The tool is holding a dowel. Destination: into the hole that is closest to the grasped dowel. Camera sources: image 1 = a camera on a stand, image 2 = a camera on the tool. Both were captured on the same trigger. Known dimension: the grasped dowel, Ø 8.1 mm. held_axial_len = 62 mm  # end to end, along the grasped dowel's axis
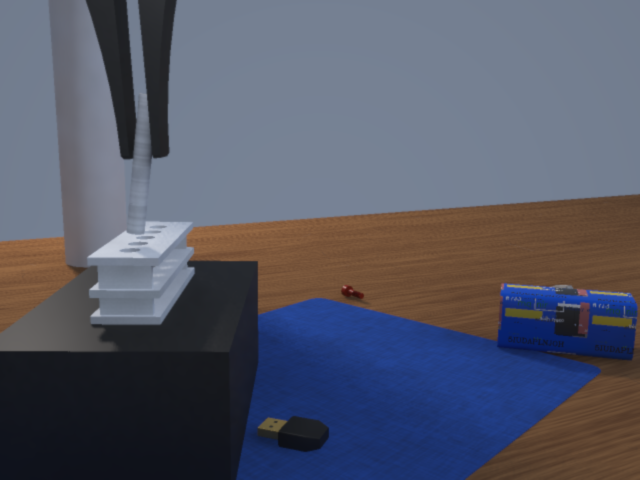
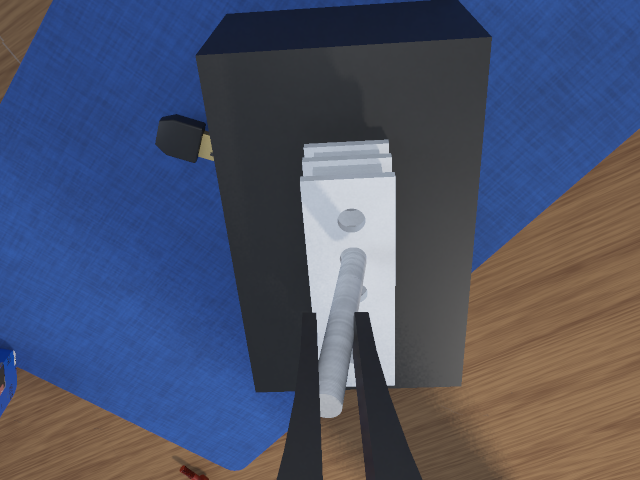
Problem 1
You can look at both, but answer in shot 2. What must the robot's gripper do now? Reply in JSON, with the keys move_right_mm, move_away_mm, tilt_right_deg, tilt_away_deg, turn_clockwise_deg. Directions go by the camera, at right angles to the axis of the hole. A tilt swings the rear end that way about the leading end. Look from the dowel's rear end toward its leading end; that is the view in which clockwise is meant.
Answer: {"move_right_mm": -0.3, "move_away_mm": 2.8, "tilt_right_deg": 8, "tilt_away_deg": 1, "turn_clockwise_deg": 0}
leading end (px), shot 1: (135, 232)
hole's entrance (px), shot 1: (138, 243)
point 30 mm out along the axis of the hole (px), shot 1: (135, 179)
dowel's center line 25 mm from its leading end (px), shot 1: (140, 178)
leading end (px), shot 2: (354, 261)
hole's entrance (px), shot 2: (353, 258)
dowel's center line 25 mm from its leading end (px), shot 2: (344, 308)
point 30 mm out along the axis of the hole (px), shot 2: (355, 315)
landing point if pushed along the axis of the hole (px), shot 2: (353, 251)
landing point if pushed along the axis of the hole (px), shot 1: (135, 244)

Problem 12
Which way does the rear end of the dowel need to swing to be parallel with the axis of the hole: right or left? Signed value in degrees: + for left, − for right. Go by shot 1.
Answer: 7

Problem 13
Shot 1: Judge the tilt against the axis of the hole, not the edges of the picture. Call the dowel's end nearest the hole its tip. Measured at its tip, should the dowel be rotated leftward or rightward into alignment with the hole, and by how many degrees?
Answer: Rightward, 7°
